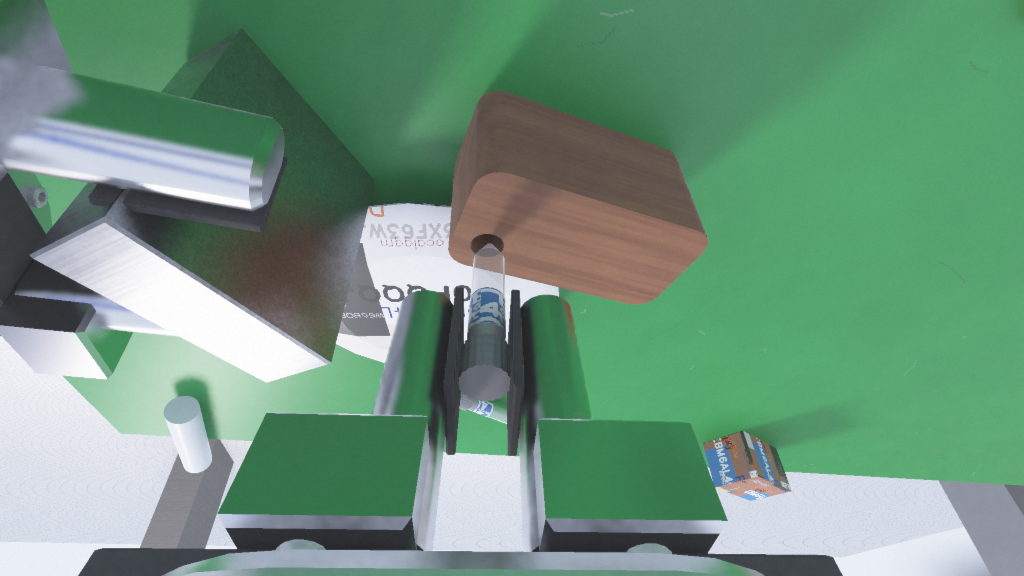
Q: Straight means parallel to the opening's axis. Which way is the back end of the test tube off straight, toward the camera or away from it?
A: Toward the camera, by 15°.
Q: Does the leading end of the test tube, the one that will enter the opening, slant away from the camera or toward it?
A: away
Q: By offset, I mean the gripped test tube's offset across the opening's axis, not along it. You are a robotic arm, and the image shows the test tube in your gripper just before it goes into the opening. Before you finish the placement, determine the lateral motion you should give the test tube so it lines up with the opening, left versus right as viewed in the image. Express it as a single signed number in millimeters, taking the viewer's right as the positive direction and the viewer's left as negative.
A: -0.6 mm
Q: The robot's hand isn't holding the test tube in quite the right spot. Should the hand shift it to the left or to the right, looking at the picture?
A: It should shift it to the left.
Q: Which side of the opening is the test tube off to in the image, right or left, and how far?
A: Right, 0.6 mm
